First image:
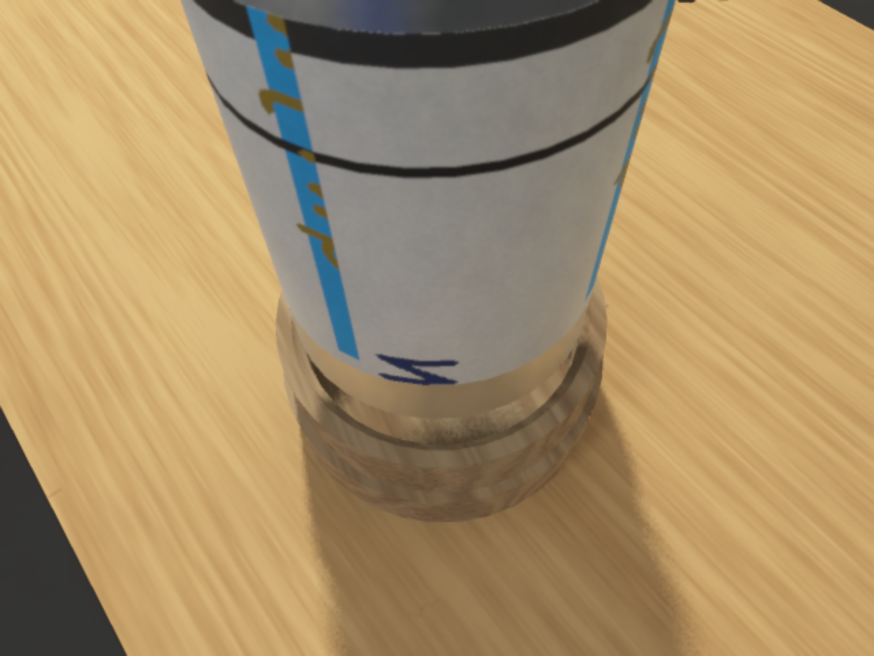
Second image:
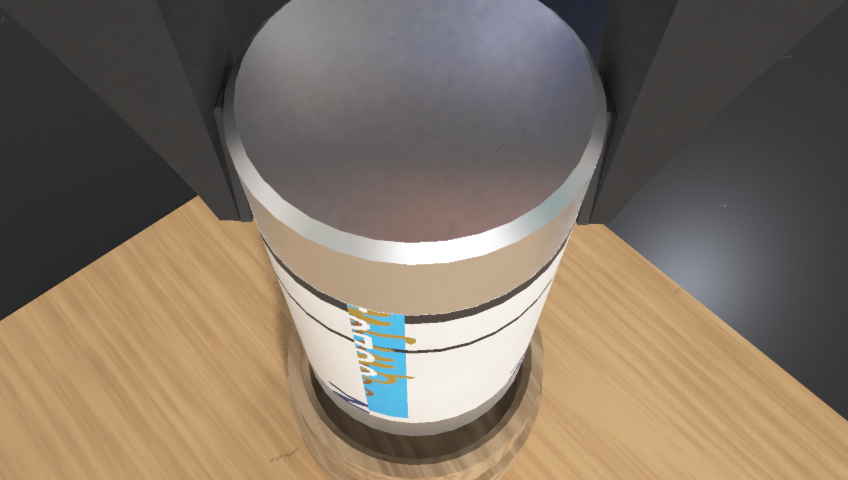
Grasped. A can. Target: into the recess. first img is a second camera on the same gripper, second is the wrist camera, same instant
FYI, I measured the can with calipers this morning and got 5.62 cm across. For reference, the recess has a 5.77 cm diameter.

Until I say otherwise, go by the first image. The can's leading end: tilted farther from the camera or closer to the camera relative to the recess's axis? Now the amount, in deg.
closer, 3°

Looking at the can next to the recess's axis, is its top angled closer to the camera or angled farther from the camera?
farther

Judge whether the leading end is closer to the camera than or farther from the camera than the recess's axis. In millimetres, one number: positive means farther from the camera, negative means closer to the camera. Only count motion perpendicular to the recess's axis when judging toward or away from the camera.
-1.7

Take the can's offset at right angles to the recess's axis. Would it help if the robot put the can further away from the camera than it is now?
Yes

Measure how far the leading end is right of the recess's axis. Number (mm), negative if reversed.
-0.1

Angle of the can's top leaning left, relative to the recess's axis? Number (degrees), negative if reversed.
-1

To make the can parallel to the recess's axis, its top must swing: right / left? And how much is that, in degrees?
left, 1°
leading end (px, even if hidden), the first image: (438, 292)
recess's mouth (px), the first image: (440, 308)
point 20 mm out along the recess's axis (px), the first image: (437, 249)
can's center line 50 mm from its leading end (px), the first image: (432, 69)
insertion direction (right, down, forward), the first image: [0.03, 0.51, 0.86]
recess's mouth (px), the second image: (416, 347)
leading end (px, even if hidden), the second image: (416, 328)
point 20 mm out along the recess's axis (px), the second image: (416, 314)
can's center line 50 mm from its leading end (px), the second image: (415, 231)
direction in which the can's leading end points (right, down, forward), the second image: [-0.01, 0.49, 0.87]
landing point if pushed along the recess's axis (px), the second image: (415, 342)
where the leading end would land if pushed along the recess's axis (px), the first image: (440, 315)
